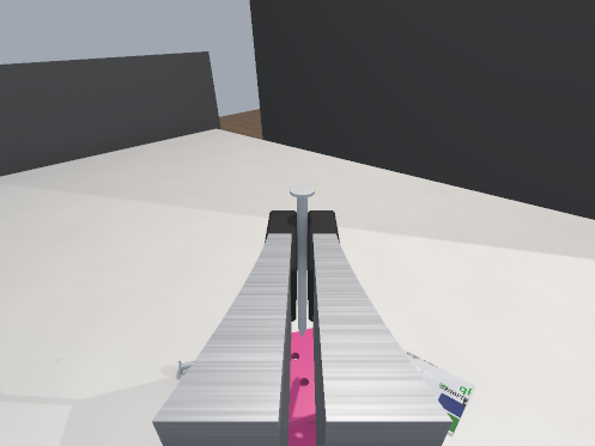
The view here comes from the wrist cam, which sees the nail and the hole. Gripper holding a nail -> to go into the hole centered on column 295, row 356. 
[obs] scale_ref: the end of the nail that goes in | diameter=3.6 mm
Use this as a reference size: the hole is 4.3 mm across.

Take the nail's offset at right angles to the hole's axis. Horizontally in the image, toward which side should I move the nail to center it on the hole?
The left.

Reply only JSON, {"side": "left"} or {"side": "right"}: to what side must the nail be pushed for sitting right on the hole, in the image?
{"side": "left"}

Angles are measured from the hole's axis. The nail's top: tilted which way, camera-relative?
Toward the camera.

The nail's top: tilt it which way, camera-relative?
Away from the camera.

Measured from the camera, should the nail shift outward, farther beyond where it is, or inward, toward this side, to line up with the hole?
Outward

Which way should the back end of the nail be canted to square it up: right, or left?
It should be canted left.

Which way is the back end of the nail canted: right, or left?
It's canted right.

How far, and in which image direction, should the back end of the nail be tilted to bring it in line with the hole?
2° to the left
